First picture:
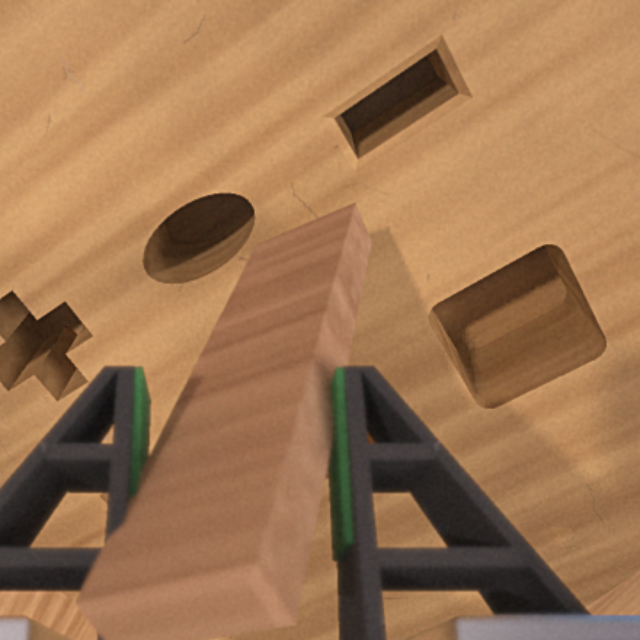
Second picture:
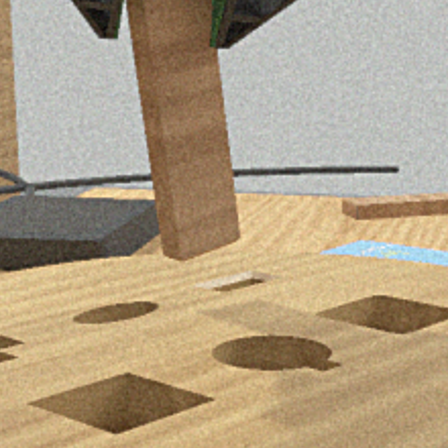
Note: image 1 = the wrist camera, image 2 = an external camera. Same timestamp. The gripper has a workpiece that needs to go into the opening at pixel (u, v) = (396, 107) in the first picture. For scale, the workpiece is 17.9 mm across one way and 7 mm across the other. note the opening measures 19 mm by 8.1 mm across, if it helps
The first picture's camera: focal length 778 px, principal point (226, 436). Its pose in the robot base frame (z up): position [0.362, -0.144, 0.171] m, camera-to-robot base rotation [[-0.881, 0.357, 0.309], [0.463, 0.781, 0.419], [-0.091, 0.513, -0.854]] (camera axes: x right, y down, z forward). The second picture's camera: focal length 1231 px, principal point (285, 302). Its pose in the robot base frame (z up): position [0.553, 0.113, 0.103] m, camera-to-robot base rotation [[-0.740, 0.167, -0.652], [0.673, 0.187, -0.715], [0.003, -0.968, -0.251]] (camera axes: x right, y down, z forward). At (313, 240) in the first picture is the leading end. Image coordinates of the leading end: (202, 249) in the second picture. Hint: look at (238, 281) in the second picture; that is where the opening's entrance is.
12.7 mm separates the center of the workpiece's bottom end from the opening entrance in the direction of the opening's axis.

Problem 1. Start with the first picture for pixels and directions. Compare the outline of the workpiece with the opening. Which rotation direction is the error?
Clockwise
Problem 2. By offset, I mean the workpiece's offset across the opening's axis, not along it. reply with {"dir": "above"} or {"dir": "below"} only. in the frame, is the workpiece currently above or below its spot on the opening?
{"dir": "below"}
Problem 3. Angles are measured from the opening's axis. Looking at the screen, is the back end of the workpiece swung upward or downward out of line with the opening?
downward
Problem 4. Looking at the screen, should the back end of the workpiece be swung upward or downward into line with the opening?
upward
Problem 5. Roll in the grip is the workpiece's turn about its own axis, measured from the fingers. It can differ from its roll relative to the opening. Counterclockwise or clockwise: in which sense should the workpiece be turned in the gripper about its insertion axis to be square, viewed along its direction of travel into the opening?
Clockwise
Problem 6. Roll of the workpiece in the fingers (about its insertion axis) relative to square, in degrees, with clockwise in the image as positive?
-28°
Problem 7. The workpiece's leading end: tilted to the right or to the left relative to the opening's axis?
Right
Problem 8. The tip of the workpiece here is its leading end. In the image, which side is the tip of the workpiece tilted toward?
Right
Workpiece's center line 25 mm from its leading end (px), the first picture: (289, 308)
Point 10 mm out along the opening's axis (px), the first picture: (402, 117)
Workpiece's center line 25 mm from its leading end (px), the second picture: (188, 146)
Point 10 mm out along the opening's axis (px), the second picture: (238, 242)
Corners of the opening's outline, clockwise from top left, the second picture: (200, 285), (251, 272), (275, 277), (224, 290)
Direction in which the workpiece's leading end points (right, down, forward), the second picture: [0.10, 0.93, 0.36]
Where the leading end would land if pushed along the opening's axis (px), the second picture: (203, 302)
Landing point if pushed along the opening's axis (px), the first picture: (313, 219)
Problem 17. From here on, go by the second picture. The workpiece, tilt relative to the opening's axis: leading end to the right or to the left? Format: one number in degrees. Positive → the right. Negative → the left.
6
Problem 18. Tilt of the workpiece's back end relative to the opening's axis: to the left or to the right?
Left
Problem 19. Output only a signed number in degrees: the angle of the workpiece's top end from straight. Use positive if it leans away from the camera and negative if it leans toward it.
-7
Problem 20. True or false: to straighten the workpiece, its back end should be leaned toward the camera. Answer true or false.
false
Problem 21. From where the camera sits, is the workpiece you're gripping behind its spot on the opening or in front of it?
In front
